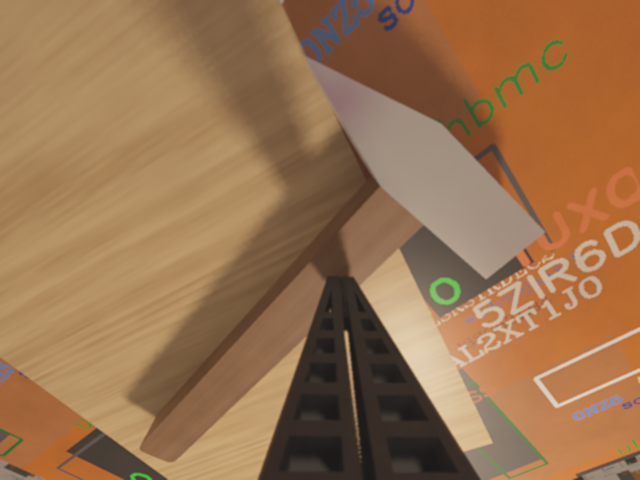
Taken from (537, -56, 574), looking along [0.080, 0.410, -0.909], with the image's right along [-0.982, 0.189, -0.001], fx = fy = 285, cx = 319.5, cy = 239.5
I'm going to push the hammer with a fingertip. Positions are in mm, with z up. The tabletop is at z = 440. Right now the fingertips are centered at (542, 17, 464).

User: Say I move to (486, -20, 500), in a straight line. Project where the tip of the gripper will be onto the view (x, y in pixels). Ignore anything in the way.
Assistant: (530, 211)

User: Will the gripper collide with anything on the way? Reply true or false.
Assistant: false

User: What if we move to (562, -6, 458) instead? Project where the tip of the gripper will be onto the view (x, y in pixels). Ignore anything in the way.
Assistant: (288, 238)

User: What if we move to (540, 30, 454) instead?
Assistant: (346, 292)
